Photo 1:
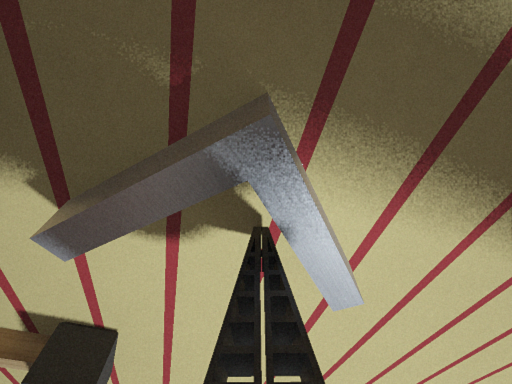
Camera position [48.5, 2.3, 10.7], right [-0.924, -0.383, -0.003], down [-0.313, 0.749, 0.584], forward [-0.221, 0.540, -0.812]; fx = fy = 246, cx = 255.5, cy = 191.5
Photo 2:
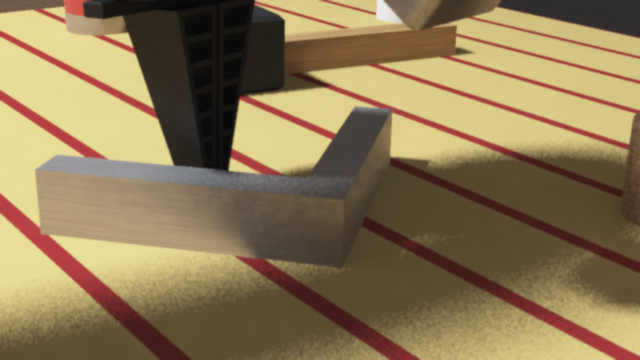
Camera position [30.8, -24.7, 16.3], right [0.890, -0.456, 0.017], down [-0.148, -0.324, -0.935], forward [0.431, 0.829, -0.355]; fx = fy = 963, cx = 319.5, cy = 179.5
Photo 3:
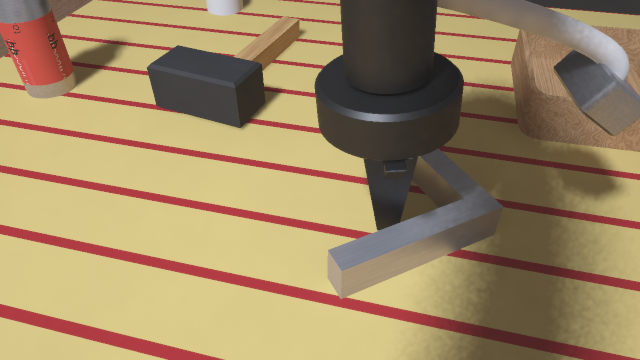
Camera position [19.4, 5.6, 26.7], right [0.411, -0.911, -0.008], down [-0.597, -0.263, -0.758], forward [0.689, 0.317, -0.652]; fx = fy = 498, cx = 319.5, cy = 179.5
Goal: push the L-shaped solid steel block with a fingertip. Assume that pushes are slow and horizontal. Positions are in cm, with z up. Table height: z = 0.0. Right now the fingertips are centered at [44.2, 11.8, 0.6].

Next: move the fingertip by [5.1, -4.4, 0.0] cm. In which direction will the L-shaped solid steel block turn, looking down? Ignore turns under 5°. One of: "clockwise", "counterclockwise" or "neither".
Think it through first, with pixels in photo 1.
The push goes from [261, 235] to [194, 138].
In photo 1, it goes mostly up.
The center of mass is at [235, 209]. Projected to the push's height, it's at [236, 199].
The push's line passes through the center of mass.
Pushing up, through the center of mass, slides it with almost no turn.
Answer: neither
